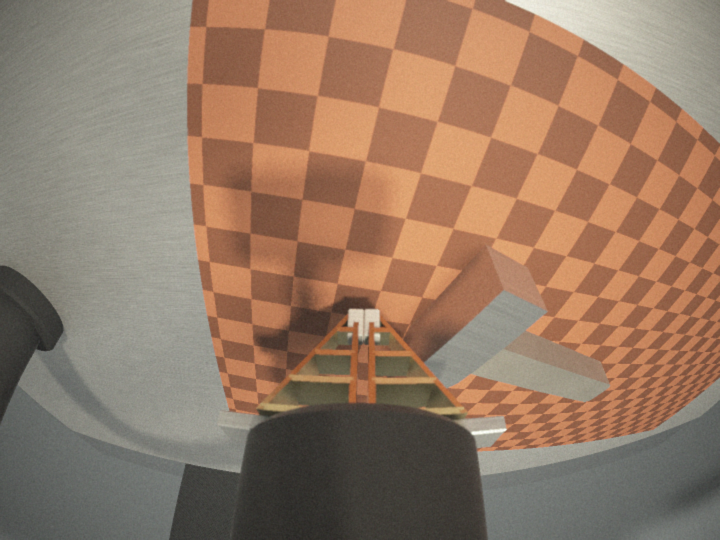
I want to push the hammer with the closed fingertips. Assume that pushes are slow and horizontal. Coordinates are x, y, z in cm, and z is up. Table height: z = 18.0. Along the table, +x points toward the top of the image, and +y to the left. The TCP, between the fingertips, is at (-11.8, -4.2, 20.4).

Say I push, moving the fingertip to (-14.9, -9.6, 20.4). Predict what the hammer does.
It slides along with almost no turn.

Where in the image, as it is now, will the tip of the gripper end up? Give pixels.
(465, 352)

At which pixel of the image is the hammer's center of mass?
(464, 339)
